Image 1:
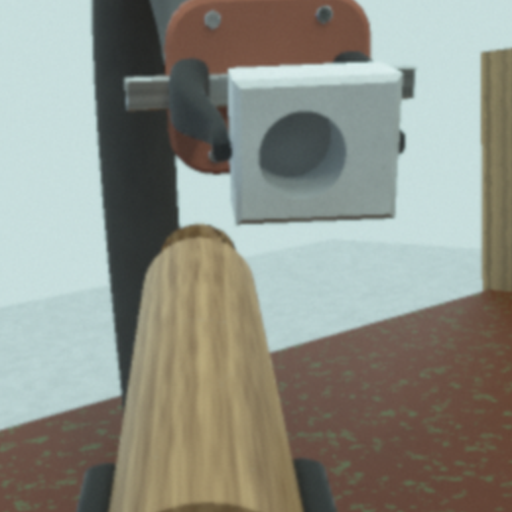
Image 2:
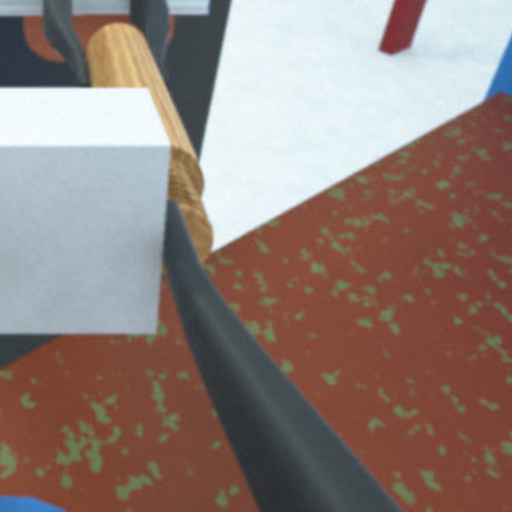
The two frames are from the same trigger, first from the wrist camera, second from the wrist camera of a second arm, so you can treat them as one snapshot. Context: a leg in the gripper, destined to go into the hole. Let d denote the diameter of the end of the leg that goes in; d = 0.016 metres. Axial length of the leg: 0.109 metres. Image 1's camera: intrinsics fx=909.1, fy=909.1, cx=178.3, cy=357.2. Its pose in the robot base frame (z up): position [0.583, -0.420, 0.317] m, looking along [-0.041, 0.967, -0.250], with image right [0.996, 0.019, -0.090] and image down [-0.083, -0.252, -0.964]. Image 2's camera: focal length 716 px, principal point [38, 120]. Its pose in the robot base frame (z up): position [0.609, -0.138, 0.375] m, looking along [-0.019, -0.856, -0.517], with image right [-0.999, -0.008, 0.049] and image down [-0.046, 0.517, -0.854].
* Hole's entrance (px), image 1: [302, 155]
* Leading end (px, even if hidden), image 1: [198, 260]
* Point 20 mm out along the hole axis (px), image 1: [315, 177]
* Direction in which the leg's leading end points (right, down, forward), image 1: [0.01, -0.37, 0.93]
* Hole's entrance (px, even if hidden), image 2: [56, 172]
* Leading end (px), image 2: [172, 242]
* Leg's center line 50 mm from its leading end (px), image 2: [139, 128]
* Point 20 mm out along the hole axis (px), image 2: [54, 125]
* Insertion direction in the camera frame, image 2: [0.00, 0.38, -0.93]
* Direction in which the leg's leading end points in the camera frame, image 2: [-0.01, 0.40, -0.91]
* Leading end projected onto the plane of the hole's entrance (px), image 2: [181, 268]
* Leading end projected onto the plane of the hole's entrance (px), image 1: [198, 248]
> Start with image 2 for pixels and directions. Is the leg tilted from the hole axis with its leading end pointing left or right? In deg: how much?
Left, 1°
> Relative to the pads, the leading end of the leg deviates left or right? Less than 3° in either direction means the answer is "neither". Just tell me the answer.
neither
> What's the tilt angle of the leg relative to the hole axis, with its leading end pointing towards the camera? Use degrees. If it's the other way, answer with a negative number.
-1
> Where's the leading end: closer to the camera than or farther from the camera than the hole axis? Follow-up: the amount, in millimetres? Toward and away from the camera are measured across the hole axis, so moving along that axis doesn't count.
Farther, 23 mm
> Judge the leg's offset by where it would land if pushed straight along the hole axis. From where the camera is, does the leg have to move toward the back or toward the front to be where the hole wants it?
front
